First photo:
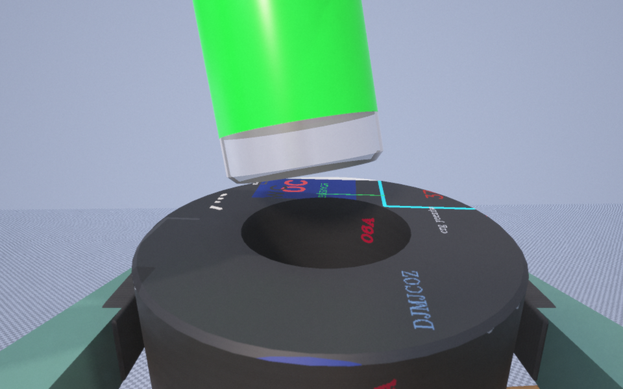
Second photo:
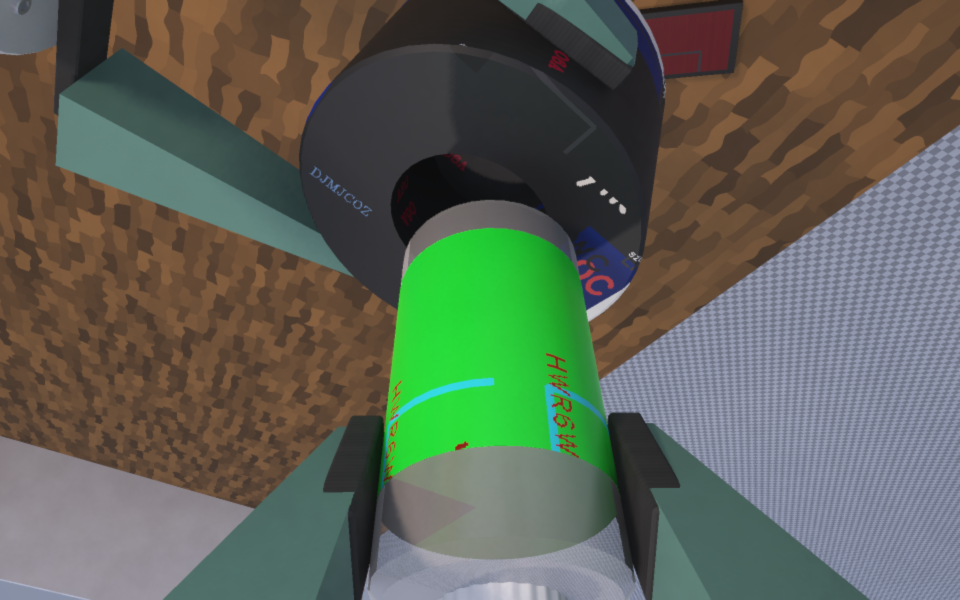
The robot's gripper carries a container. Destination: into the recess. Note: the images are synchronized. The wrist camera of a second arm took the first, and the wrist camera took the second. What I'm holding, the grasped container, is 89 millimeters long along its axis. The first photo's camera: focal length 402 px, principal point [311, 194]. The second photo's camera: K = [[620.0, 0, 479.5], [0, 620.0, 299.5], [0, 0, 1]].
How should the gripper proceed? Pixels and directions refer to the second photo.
Tilt the container's back end 15.2° left and 5.7° away from the camera, pivoting on its leading end. Shift the container 8.2 mm left and 2.7 mm away from the camera. Then guide it straight in.
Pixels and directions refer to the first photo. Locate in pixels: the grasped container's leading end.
[306, 170]
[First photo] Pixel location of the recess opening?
[325, 226]
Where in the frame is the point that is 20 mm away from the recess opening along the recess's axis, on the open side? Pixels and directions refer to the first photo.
[326, 148]
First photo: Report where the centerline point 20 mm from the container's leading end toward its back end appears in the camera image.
[293, 93]
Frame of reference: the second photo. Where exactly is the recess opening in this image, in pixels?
[469, 226]
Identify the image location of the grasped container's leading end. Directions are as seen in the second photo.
[489, 264]
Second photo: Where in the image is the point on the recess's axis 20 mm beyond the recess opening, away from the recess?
[445, 279]
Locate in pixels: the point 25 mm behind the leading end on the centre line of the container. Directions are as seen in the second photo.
[492, 345]
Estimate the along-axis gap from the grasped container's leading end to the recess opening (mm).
12.4 mm
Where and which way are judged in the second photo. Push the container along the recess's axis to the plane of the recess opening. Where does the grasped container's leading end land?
[502, 232]
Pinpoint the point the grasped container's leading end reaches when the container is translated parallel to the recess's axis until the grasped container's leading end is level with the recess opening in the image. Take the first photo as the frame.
[306, 215]
